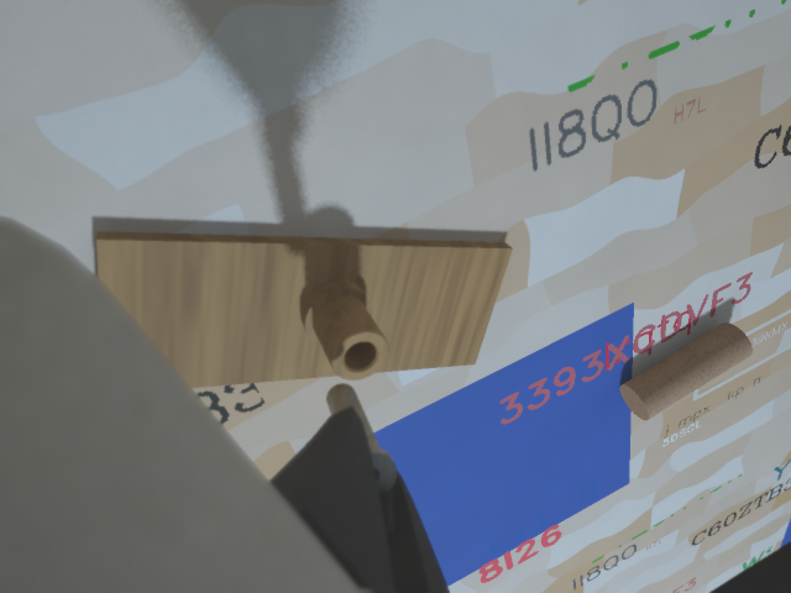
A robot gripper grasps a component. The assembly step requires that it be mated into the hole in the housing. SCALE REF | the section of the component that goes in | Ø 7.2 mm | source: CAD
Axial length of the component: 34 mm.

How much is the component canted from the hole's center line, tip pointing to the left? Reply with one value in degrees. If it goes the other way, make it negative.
-1
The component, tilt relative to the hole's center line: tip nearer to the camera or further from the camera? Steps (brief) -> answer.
If it were straight, the component would be seen about 45° from end-on
It's seen about 27° from end-on
Its rear end leans 45 - 27 = 18° nearer to the camera, so its tip points further from the camera
=> further
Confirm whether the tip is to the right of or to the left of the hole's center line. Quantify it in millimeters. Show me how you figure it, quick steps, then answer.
Tip at (341, 397), hole at (361, 356)
Gap along the axis ≈ 8.5 mm
Pushed straight in, it lands at (331, 375)
Its miss has a component of 35.6 px to the left
Scale that way ≈ 4.01 px/mm
Offset = 35.6 / 4.01 = 8.9 mm
=> 8.9 mm left
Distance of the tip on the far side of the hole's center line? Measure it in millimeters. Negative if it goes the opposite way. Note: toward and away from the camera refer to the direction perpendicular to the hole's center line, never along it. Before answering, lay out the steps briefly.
Tip at (341, 397), hole at (361, 356)
Gap along the axis ≈ 8.5 mm
Pushed straight in, it lands at (331, 375)
Its miss has a component of 2.2 px further from the camera
Scale that way ≈ 2.96 px/mm
Offset = 2.2 / 2.96 = 0.7 mm
=> 0.7
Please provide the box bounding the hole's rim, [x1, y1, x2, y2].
[344, 342, 377, 370]
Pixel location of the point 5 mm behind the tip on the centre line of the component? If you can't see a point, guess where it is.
(344, 406)
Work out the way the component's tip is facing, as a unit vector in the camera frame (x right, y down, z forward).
[-0.25, -0.27, 0.93]
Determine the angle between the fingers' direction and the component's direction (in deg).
15
